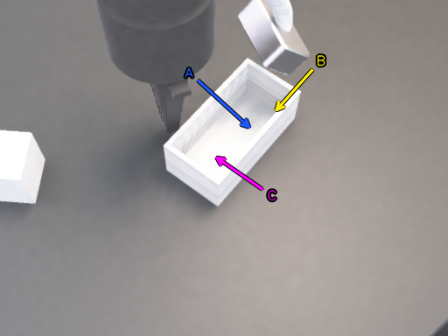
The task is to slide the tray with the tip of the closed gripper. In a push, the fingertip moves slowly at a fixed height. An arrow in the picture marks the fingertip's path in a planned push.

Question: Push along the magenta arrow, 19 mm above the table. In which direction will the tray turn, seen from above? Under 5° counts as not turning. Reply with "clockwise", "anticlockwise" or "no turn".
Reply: clockwise

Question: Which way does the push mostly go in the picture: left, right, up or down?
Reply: left

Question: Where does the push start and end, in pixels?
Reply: From (261, 188) to (217, 157)
